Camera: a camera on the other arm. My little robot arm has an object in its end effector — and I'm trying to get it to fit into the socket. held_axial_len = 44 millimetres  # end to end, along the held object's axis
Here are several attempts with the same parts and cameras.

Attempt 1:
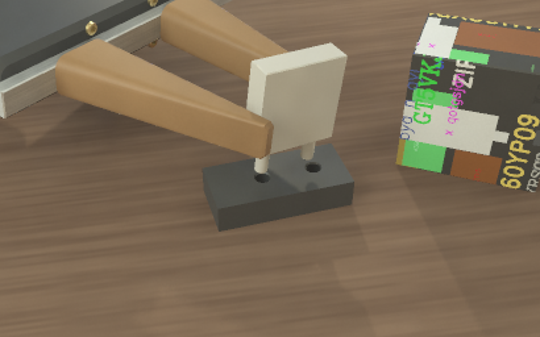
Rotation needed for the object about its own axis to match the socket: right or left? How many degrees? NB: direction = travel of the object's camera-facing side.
left, 13.9°
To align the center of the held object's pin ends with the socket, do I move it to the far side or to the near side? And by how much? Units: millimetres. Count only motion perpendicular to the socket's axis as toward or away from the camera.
far side, 2.2 mm
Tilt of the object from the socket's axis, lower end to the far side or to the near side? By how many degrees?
near side, 2.4°
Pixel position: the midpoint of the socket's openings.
[287, 172]
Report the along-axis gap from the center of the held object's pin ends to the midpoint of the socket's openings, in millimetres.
5.8 mm

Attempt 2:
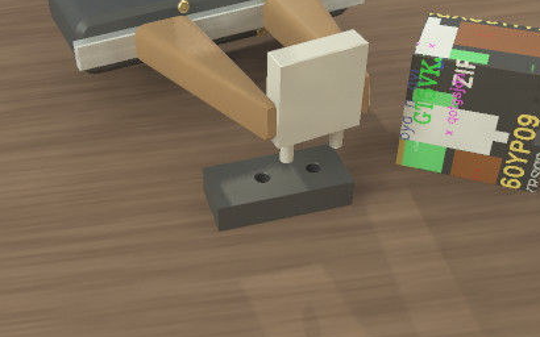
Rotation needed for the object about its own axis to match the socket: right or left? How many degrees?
left, 8.5°
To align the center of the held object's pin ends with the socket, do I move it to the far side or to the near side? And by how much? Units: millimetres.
far side, 1.9 mm
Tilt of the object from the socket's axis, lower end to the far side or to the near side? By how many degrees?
far side, 0.9°
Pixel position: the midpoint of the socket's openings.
[287, 172]
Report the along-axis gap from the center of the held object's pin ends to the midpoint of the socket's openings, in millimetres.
11.1 mm

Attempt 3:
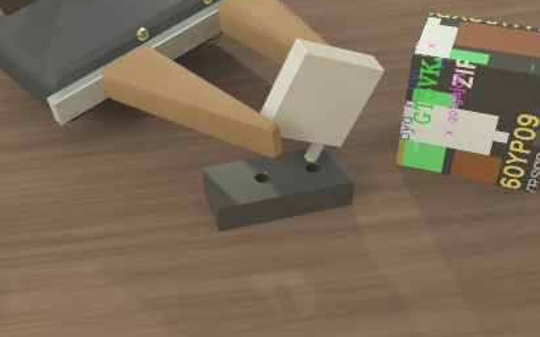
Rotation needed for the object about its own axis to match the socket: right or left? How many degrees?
left, 0.8°
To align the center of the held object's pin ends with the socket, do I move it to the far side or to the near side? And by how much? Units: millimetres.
near side, 2.2 mm
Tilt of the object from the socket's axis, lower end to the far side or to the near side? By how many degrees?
near side, 7.7°
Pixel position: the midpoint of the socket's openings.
[287, 172]
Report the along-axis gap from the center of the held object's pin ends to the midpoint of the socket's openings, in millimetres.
5.8 mm

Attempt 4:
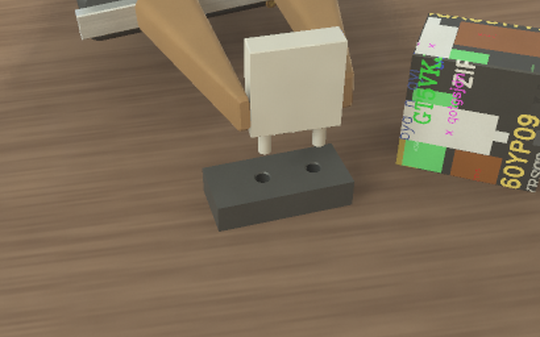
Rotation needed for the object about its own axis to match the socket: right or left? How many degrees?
right, 4.4°
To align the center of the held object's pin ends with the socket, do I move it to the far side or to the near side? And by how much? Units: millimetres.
far side, 3.3 mm
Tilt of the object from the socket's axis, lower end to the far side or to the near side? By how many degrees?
0.0°
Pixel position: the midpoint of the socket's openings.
[287, 172]
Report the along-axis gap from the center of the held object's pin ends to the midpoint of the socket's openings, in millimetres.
14.2 mm

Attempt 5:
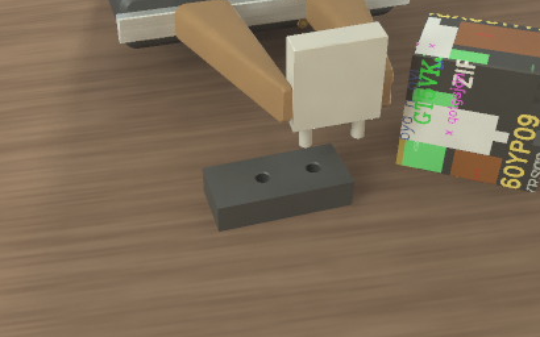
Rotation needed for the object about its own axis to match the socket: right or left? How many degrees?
right, 3.4°
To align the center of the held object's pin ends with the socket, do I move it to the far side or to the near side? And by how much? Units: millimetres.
near side, 6.5 mm
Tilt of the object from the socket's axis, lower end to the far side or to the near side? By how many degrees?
far side, 1.2°
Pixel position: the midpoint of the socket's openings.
[287, 172]
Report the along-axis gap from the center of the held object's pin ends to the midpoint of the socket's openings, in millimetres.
10.6 mm

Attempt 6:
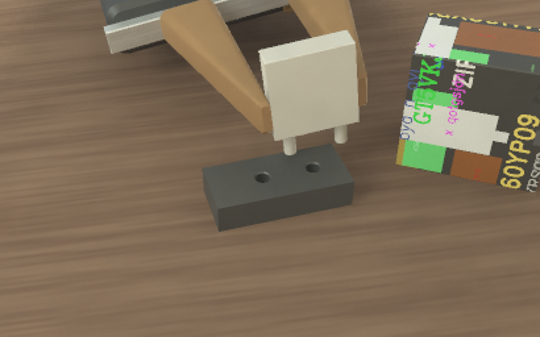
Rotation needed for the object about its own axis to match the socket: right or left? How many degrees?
right, 4.8°
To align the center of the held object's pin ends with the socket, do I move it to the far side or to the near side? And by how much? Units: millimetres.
near side, 11.8 mm
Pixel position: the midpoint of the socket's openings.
[287, 172]
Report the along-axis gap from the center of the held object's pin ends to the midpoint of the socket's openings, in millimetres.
3.1 mm

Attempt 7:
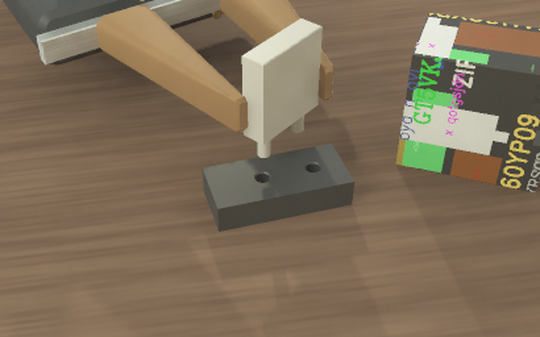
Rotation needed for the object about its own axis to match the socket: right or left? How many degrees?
left, 33.0°
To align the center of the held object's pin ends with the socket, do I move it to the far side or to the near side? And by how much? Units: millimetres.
near side, 10.0 mm
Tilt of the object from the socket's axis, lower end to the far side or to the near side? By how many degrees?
far side, 0.1°
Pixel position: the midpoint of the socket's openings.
[287, 172]
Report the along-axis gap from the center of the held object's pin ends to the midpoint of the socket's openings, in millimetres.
5.9 mm
